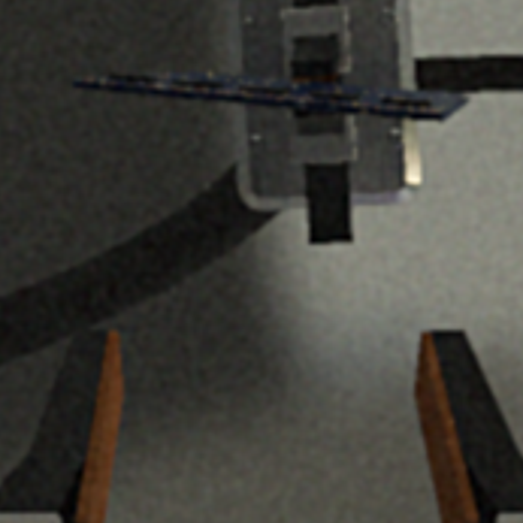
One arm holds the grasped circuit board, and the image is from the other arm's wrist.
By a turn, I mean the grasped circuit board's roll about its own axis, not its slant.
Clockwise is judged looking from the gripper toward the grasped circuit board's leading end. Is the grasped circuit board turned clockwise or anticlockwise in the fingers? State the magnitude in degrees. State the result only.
8.0° anticlockwise
